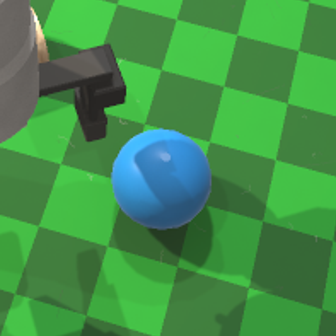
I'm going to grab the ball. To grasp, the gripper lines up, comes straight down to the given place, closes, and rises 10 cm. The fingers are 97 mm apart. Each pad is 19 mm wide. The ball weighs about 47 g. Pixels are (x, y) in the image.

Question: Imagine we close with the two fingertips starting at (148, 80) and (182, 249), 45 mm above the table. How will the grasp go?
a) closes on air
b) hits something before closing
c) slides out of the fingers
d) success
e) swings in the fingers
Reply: c
